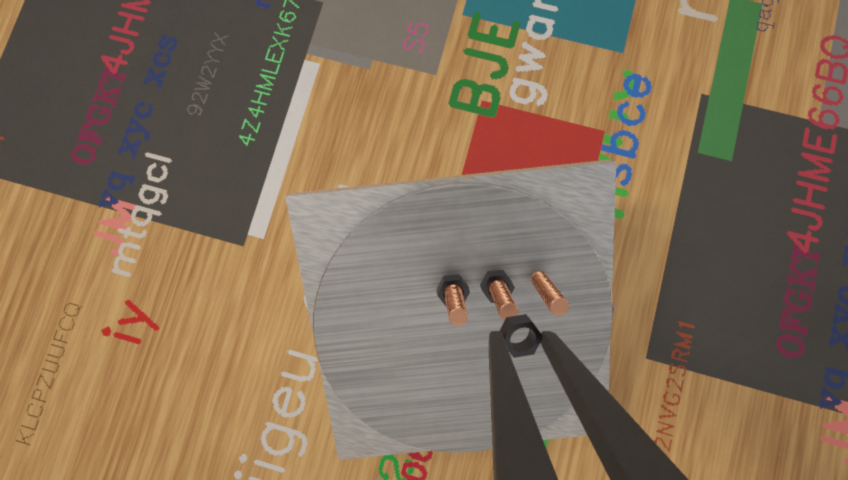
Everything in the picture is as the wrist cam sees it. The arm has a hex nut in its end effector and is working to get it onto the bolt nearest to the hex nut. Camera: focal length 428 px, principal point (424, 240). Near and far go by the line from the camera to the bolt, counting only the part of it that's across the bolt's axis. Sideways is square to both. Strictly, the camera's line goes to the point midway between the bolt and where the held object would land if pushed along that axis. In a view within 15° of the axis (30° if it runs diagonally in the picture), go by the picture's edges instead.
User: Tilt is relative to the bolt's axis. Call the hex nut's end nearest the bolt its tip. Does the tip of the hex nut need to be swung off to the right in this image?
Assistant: Yes.
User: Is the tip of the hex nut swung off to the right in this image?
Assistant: No.
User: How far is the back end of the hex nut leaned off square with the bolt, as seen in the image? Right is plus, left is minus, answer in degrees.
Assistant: 7°
